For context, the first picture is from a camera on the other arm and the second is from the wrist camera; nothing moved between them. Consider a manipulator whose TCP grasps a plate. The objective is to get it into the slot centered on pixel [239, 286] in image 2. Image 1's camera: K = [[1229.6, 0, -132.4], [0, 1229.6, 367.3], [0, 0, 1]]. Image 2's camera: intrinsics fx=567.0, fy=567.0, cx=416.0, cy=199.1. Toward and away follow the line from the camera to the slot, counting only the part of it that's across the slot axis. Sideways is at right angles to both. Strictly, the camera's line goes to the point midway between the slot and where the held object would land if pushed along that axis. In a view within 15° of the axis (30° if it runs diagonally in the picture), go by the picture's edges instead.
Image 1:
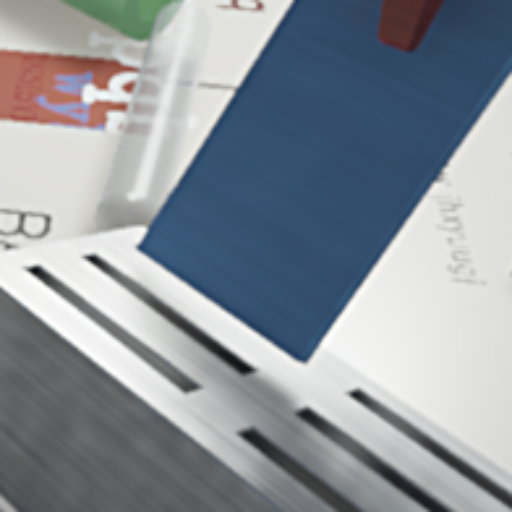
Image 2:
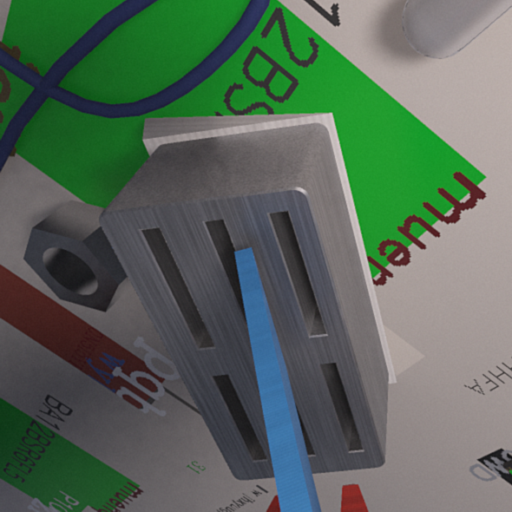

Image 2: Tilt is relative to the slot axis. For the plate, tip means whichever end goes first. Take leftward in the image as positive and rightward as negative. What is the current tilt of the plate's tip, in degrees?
17°

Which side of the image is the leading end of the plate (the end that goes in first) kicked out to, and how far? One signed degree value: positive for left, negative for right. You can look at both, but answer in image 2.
17°

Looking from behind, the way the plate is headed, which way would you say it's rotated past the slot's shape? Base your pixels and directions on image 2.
Clockwise.

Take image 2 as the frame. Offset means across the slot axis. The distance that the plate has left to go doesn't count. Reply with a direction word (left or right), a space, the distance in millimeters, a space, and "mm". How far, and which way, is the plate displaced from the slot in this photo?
right 7.0 mm

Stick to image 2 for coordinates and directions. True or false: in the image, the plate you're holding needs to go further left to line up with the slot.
True

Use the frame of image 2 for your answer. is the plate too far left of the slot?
no

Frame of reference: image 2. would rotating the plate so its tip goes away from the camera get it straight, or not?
no

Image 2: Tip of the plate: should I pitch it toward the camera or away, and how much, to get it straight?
Toward, 12°

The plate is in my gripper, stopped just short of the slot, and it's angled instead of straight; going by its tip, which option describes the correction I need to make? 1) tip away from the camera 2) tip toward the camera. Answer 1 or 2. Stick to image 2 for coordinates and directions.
2

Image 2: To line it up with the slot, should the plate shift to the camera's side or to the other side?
the camera's side
